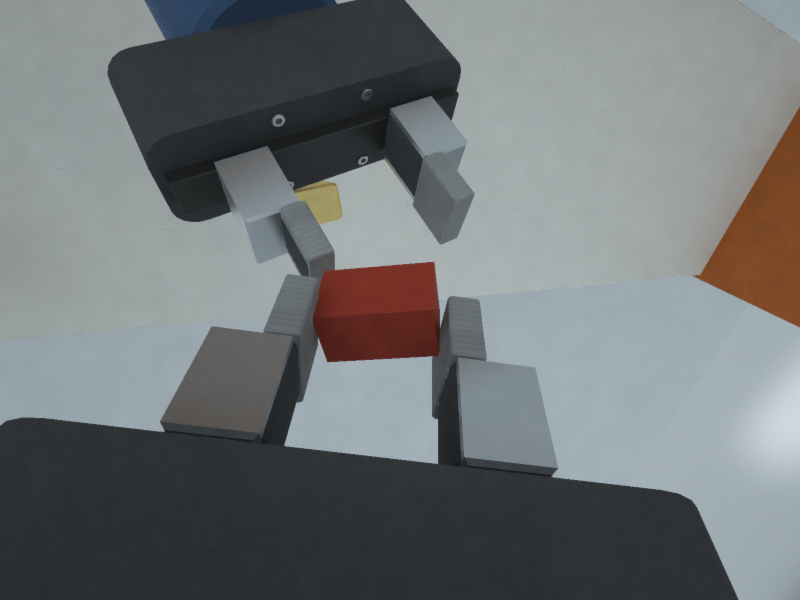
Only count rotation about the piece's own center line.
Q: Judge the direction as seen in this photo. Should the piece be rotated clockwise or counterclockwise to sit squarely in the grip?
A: clockwise

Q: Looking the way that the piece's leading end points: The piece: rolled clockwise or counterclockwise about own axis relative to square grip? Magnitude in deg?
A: counterclockwise, 15°

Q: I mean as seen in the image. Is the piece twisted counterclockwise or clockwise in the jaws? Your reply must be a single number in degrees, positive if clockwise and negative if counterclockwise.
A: -15
